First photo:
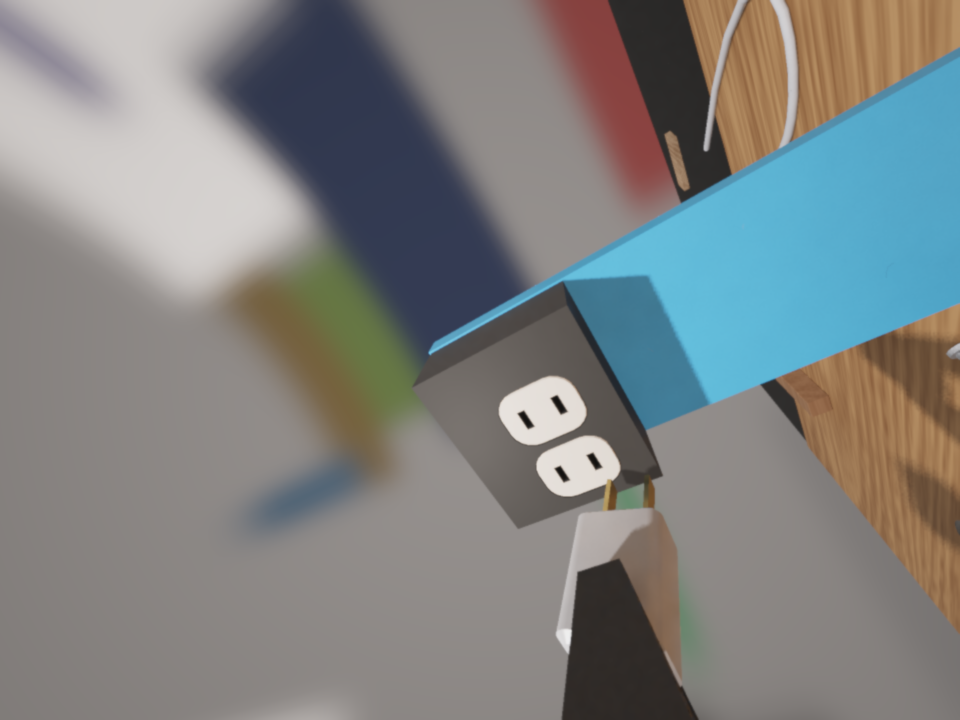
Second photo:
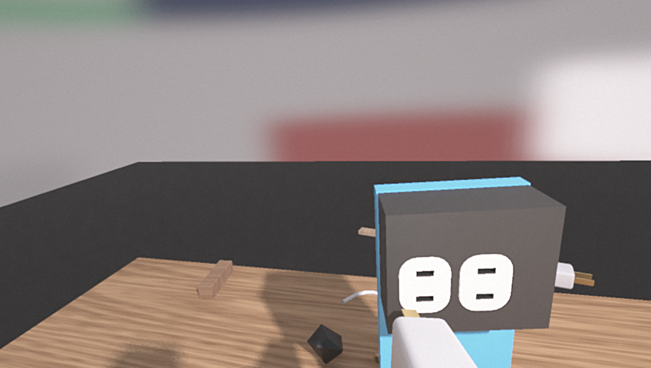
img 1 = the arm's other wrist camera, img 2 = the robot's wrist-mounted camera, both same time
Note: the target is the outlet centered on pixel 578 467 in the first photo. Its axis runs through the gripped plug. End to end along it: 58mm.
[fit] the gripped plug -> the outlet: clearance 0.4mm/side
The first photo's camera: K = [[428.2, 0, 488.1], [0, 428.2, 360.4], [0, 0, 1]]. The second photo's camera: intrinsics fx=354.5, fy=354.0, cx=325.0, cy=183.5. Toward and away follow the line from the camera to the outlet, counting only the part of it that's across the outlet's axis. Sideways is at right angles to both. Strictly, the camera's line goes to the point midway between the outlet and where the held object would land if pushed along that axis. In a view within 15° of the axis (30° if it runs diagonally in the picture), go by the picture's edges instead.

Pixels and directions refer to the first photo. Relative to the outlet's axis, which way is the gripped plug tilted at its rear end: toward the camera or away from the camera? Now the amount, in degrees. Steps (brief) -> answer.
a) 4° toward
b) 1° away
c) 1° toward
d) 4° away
If it were straight, the gripped plug would be seen about 42° from end-on
It's seen about 46° from end-on
Its rear end leans 46 - 42 = 4° away from the camera, so its tip points toward the camera
So: d
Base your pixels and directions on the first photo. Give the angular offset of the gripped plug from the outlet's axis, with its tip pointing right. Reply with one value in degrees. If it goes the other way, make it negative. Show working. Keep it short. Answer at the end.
Tip at (630, 482)
30 mm back along its center line: (624, 560)
If it were straight, that would be at (650, 556)
The difference has a component of 26.5 px left
At about 3.7 px/mm, that's 26.5 / 3.7 = 7.2 mm
Its rear end leans asin(7.2 / 30) = 14° that way, so its tip points right
So: +14
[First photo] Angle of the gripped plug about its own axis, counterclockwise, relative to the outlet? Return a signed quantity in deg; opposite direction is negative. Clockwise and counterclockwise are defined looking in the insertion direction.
-6
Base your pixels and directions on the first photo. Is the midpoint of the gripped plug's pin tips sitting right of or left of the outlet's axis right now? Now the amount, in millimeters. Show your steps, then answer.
Tip at (630, 482), outlet at (578, 467)
Gap along the axis ≈ 6.4 mm
Pushed straight in, it lands at (627, 470)
Its miss has a component of 47.8 px right
Scale that way ≈ 2.88 px/mm
Offset = 47.8 / 2.88 = 16.6 mm
So: 16.6 mm right
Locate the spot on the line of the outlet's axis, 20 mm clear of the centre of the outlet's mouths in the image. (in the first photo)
(583, 509)
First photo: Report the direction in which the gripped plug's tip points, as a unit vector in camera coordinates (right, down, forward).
[0.32, -0.51, 0.80]
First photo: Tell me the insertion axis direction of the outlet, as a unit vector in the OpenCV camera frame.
[0.11, -0.43, 0.90]
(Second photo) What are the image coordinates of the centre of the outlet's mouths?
(424, 286)
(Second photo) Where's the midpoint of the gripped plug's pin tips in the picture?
(407, 324)
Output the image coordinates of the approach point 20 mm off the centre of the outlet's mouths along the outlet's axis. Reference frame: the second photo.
(437, 316)
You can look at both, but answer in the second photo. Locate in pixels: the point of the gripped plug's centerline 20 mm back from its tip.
(418, 348)
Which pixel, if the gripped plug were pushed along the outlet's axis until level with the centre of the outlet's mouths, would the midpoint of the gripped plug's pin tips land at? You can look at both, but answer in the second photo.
(404, 315)
